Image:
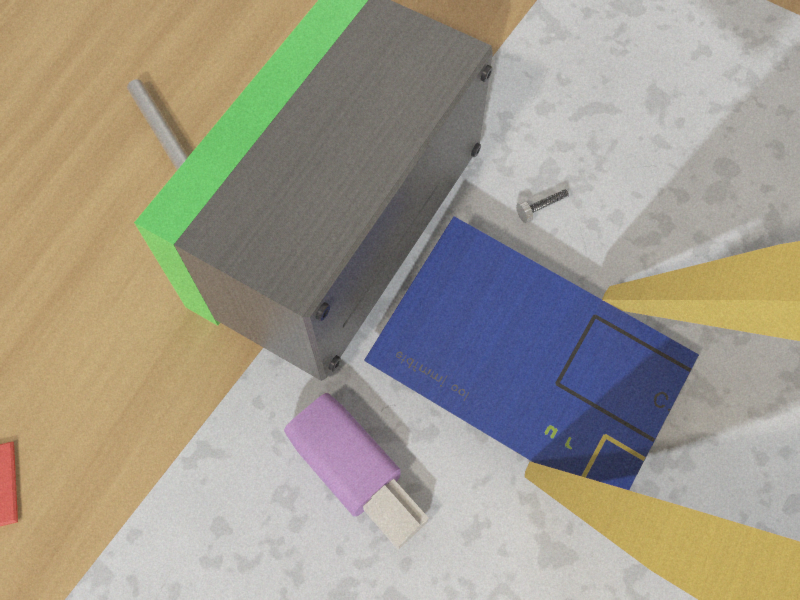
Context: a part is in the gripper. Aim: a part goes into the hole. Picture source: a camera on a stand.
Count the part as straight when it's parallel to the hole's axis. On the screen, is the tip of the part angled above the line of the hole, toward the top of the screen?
Yes

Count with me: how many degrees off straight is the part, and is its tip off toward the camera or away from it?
5 degrees, toward the camera.

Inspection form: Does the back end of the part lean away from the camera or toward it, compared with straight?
The back end leans 5° away from the camera.

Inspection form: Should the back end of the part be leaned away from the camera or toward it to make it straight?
The back end should be leaned 5° toward the camera.

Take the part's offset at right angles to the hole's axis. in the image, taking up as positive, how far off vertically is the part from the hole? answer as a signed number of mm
-6.4 mm

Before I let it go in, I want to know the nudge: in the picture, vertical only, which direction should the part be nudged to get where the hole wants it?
Up

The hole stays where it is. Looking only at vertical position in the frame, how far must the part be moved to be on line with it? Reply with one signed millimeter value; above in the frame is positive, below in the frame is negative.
+6.4 mm

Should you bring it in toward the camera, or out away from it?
In toward the camera

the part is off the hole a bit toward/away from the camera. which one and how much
away, 7.0 mm

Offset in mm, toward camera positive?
-7.0 mm
